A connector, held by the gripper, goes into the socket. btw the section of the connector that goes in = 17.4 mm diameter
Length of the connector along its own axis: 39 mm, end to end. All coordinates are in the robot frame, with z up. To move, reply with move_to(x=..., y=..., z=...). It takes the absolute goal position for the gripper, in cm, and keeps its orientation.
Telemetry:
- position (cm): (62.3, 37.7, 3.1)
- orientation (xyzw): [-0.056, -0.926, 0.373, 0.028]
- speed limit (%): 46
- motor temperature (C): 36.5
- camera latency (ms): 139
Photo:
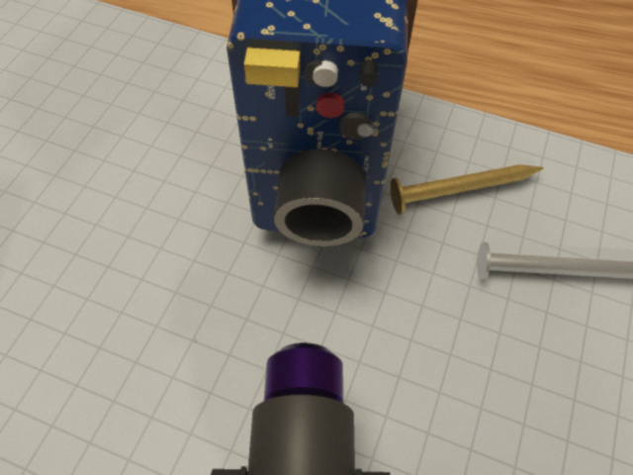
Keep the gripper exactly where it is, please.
move_to(x=62.3, y=37.7, z=3.1)
